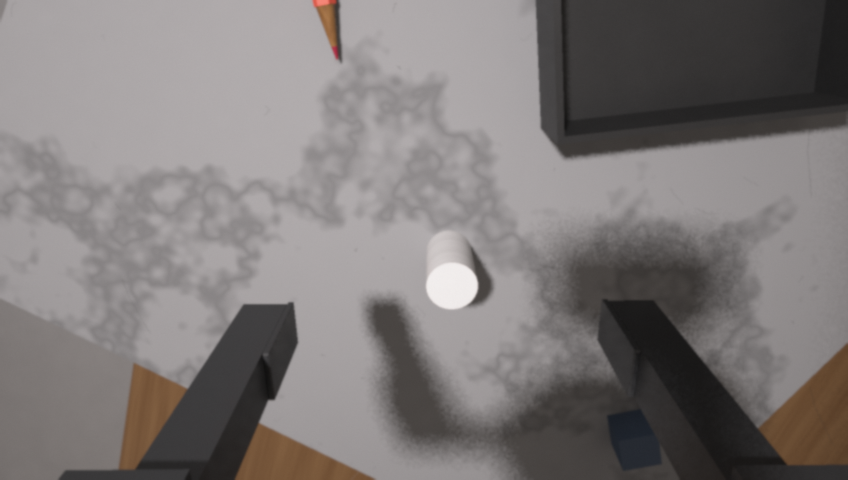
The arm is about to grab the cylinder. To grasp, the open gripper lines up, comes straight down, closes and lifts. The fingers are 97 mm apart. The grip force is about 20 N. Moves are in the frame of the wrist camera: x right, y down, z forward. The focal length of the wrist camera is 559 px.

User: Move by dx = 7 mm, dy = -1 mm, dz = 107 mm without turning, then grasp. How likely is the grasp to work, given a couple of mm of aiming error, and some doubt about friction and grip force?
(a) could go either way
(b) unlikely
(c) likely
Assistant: b
